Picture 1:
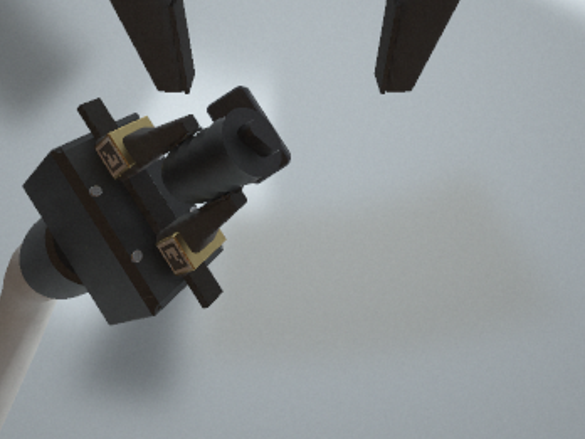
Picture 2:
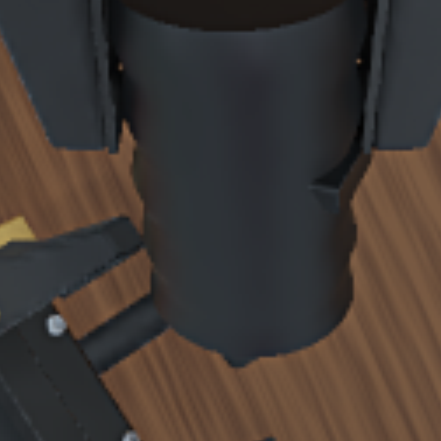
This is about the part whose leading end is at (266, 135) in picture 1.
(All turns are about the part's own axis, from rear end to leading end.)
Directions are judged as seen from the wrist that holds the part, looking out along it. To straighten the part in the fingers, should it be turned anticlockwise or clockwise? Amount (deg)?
anticlockwise, 26 degrees

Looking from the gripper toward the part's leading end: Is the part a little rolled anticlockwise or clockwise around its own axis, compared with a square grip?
clockwise
